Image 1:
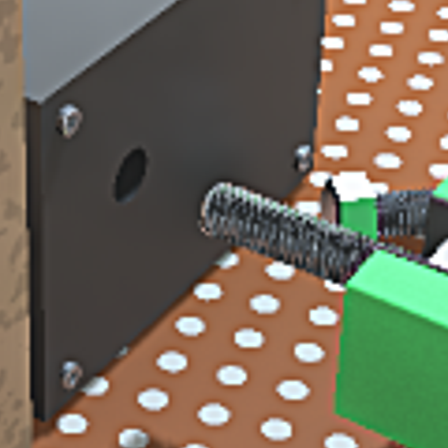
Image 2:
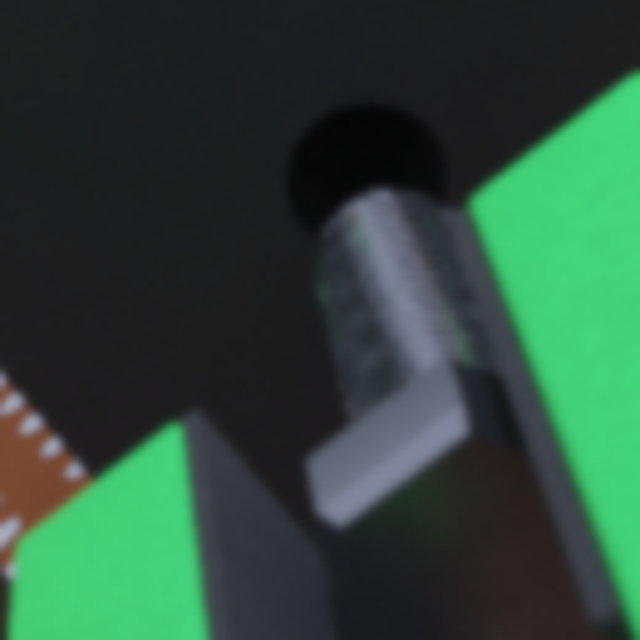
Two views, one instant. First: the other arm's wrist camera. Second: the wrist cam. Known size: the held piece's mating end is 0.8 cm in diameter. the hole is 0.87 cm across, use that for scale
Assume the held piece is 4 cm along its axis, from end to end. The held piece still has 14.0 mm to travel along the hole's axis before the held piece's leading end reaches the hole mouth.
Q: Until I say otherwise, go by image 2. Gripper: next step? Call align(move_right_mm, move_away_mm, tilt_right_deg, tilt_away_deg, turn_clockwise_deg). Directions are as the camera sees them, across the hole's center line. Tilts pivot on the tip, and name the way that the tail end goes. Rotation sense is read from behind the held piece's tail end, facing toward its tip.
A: align(0.0, 0.0, 0, 0, 0)
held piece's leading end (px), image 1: (213, 207)
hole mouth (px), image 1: (130, 176)
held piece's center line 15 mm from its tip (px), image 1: (307, 243)
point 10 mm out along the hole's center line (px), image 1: (189, 198)
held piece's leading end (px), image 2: (392, 263)
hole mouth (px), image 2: (367, 181)
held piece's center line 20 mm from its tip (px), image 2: (434, 404)
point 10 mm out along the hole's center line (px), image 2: (384, 238)
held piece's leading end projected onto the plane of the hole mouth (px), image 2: (367, 181)
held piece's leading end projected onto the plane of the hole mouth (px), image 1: (130, 176)
